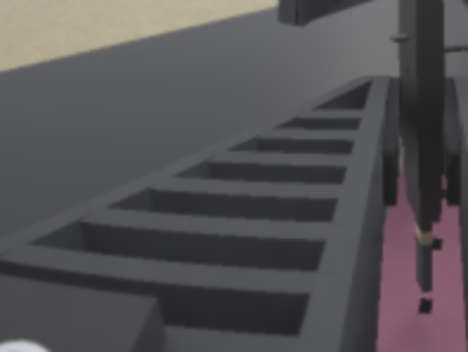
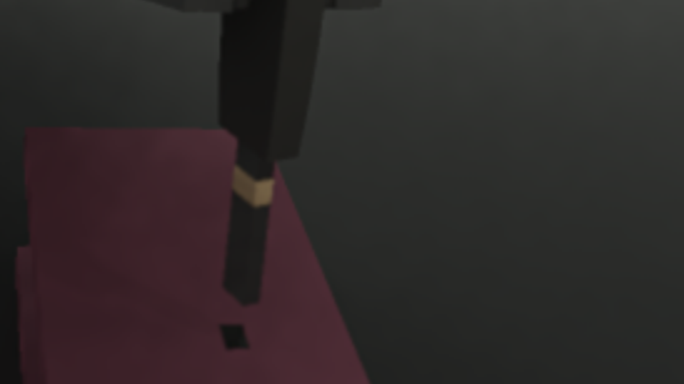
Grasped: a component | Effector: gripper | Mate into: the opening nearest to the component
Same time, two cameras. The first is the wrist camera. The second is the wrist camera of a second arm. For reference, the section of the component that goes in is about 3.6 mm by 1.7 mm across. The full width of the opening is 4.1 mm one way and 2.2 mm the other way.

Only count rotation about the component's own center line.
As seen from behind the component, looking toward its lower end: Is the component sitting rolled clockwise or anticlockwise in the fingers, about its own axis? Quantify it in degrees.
Anticlockwise, 15°
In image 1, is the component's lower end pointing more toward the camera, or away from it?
Away
